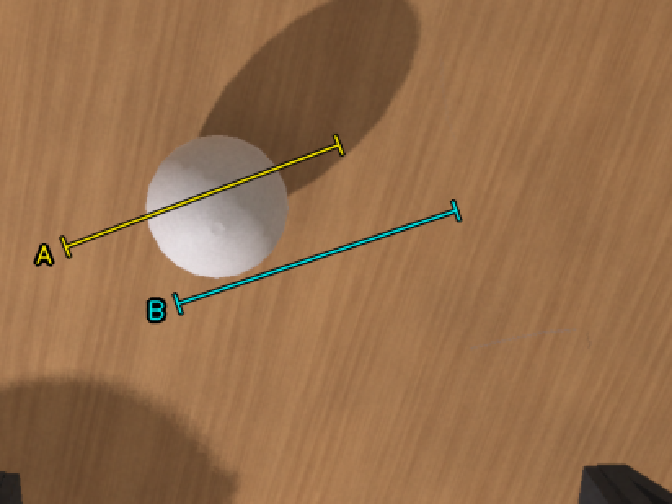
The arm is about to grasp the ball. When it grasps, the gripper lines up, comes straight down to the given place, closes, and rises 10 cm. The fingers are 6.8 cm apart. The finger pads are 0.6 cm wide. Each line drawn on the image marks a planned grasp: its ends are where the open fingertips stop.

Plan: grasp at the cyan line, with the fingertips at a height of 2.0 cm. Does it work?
No.
